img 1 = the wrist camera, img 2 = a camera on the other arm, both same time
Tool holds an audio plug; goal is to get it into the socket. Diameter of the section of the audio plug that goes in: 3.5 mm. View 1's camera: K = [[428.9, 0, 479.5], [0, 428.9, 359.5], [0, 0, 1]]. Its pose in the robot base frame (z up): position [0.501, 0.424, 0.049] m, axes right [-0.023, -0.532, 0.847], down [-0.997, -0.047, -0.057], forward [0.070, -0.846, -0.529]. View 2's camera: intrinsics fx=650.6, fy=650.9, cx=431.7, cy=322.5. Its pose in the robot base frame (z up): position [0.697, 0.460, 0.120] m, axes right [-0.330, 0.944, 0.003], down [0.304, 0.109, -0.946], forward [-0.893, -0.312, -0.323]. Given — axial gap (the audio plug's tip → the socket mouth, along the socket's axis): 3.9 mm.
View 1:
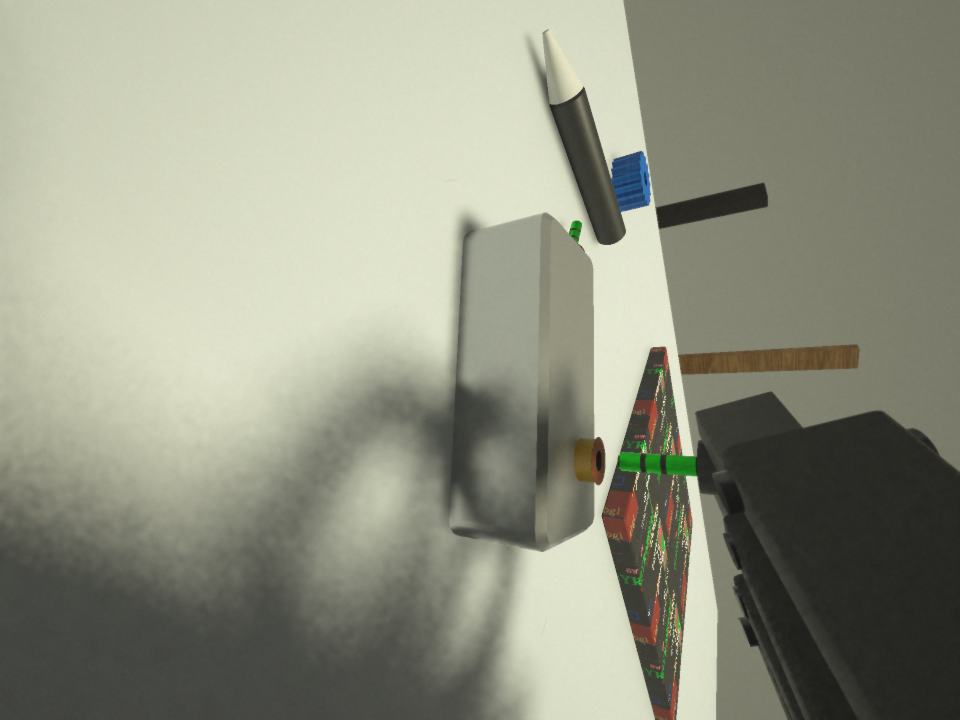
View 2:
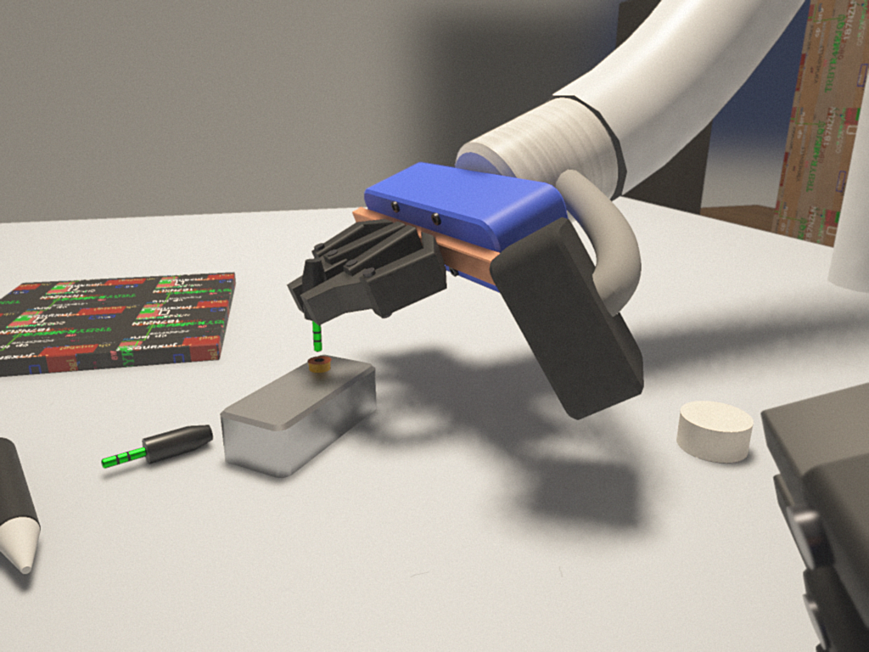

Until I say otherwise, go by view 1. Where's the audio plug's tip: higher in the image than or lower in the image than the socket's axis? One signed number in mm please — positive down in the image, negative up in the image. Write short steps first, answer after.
Tip at [619, 461], socket at [598, 460]
Gap along the axis ≈ 3.9 mm
Pushed straight in, it lands at [598, 459]
Its miss has a component of 1.1 px up in the image
Scale that way ≈ 5.18 px/mm
Offset = 1.1 / 5.18 = 0.2 mm
Answer: -0.2

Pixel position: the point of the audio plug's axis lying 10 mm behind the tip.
[675, 465]

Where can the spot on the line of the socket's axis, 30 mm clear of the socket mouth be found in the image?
[783, 473]

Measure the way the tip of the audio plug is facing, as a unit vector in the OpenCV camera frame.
[-0.85, 0.06, 0.53]

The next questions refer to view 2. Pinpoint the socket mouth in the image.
[319, 360]

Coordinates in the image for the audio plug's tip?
[318, 351]

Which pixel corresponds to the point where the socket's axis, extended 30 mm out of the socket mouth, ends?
[315, 286]

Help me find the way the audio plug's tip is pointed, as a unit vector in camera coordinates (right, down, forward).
[0.00, 0.95, 0.32]

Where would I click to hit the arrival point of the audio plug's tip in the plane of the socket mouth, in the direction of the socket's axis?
[318, 360]
